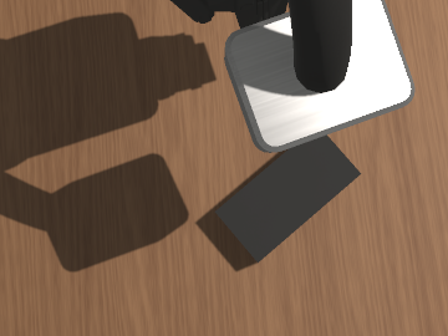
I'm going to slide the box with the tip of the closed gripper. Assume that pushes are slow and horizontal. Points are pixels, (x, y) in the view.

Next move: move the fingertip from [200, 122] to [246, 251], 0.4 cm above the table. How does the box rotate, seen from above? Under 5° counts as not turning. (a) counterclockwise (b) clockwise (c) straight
a
